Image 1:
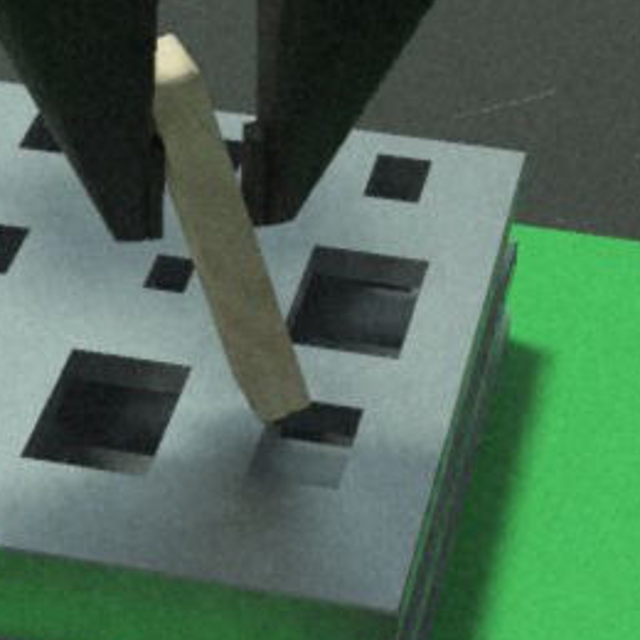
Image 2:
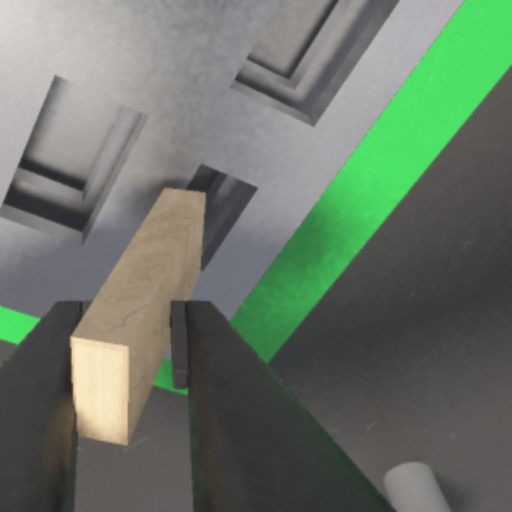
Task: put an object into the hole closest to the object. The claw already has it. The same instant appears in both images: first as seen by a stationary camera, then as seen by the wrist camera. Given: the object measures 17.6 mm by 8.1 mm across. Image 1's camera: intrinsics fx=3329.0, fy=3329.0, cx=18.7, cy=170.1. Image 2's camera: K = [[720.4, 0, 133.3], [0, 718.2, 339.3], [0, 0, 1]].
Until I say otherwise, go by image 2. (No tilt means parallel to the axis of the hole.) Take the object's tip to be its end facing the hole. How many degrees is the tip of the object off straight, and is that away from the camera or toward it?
12°, away from the camera

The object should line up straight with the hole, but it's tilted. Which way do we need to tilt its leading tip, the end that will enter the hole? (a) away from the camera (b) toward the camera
b

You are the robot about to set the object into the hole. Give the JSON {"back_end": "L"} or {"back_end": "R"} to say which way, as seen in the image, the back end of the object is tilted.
{"back_end": "L"}

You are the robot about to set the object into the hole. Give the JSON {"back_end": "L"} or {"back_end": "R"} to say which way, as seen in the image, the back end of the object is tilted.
{"back_end": "L"}

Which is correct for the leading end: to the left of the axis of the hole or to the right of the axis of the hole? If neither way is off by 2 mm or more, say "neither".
Left

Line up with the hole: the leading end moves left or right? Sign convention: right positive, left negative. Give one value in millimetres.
4

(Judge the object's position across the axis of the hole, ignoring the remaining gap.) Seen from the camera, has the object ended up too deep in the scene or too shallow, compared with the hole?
Too shallow

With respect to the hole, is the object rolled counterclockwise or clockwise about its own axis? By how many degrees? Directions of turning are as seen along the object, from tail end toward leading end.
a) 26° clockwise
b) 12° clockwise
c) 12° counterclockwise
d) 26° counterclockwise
d

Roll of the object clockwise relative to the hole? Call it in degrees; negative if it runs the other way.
-26
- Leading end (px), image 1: (272, 392)
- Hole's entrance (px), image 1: (306, 441)
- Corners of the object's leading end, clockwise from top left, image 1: (238, 378), (280, 362), (308, 406), (264, 423)
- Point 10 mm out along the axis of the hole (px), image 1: (310, 383)
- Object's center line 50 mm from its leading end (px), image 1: (170, 93)
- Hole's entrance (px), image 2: (202, 220)
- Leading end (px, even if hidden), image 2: (183, 230)
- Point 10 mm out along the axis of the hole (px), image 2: (208, 247)
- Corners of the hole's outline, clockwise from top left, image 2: (200, 163), (258, 187), (203, 271), (149, 251)
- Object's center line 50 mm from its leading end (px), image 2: (109, 374)
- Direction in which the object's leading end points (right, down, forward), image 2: [0.27, -0.54, 0.80]
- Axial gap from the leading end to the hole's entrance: 7 mm
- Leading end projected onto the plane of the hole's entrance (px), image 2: (179, 210)
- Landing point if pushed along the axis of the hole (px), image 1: (269, 435)

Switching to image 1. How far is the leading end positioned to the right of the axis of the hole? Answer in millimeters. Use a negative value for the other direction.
-5

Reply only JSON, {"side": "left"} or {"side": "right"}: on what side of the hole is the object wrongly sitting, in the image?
{"side": "left"}
